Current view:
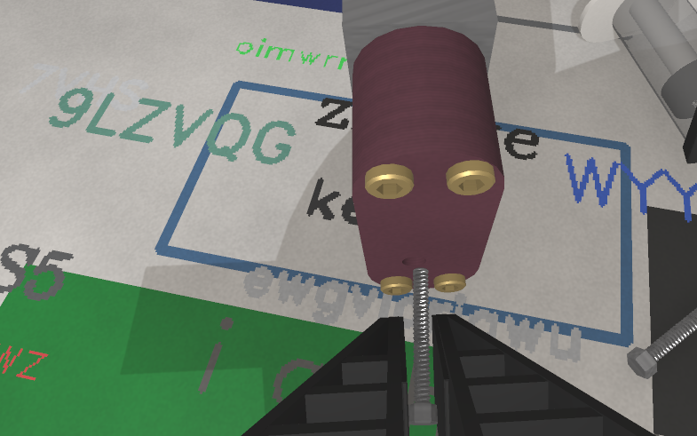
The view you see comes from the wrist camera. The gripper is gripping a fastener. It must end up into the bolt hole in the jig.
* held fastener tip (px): (420, 270)
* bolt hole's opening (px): (414, 261)
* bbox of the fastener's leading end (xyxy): [412, 267, 428, 272]
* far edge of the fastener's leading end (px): (420, 272)
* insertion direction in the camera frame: [-0.05, -0.86, 0.51]
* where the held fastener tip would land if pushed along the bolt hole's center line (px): (420, 269)
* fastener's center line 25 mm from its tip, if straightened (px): (430, 417)
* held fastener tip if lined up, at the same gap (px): (414, 262)
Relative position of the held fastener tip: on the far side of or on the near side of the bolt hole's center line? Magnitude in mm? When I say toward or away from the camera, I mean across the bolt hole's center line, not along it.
far side, 4.2 mm
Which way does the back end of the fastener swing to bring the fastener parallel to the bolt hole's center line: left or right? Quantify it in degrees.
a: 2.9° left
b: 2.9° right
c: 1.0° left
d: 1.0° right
b
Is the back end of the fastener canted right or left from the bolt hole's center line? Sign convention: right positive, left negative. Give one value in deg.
-2.9
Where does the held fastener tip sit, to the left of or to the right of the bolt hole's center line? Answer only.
right
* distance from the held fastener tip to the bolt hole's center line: 4.3 mm
